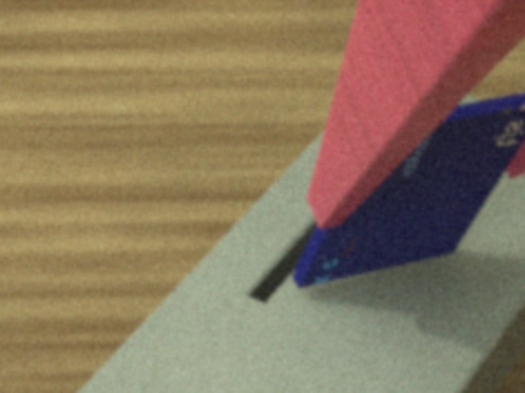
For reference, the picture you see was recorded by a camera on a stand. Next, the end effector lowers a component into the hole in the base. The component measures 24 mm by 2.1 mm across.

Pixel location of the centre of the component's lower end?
(373, 265)
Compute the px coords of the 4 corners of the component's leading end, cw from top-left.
(291, 276), (446, 241), (453, 254), (297, 289)
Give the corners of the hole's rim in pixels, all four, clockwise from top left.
(330, 200), (347, 206), (265, 301), (247, 294)
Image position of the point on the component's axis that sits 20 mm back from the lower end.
(425, 173)
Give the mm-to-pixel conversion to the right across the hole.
7.3
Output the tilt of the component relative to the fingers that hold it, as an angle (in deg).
8
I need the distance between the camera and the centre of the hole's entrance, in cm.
23.2 cm
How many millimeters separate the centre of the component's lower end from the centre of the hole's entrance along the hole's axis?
1.7 mm
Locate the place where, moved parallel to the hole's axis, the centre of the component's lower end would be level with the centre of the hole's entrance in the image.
(371, 275)
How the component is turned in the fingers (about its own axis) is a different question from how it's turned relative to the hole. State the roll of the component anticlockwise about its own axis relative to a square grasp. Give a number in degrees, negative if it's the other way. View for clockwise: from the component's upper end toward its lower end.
-1
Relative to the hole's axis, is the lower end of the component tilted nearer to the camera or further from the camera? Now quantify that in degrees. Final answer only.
15° further
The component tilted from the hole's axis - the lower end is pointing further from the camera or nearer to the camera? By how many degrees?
15° further
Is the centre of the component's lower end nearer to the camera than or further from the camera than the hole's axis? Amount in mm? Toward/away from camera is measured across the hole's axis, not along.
3.7 mm nearer
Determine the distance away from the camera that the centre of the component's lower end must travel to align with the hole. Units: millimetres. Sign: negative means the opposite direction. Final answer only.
+3.7
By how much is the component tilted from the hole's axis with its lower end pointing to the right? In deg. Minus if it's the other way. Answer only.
-13
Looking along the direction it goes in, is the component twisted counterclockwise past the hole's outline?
No.
